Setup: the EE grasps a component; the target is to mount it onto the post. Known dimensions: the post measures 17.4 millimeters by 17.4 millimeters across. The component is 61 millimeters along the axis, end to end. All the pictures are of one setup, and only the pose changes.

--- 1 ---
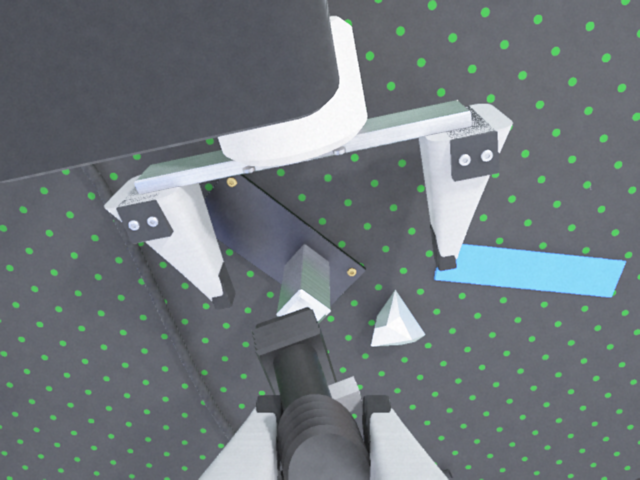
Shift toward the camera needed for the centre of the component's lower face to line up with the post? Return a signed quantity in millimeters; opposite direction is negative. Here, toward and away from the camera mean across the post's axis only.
-6.0
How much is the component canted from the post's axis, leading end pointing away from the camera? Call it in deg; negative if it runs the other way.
-4
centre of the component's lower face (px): [289, 335]
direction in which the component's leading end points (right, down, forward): [-0.25, -0.47, 0.85]

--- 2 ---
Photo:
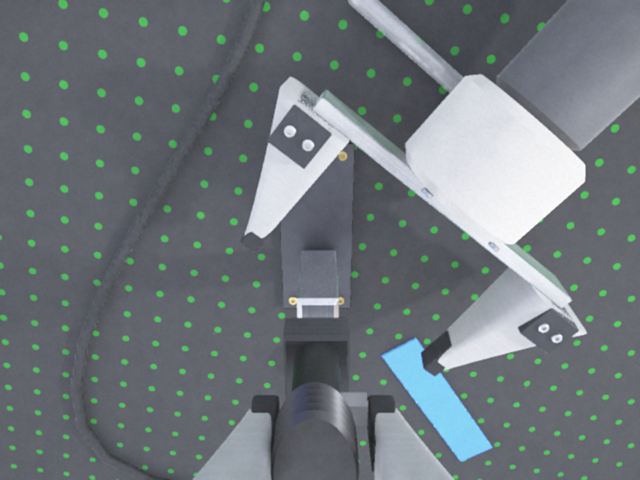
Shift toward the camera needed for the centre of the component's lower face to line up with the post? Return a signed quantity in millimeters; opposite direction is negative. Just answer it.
0.0
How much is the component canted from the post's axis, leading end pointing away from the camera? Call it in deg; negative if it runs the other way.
0
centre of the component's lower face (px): [317, 340]
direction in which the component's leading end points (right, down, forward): [0.00, -0.40, 0.92]

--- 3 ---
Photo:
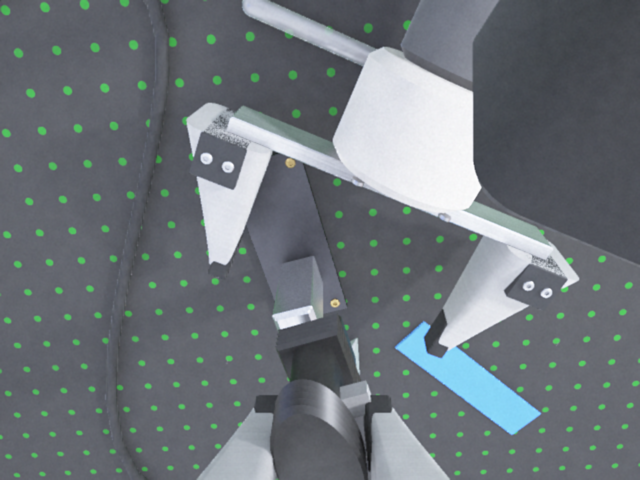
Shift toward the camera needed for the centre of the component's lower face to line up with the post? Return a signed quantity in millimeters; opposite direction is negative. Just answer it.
-1.9
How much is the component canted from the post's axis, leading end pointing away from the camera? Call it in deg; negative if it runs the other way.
+3
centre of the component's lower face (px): [322, 344]
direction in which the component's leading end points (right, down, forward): [0.01, -0.35, 0.94]
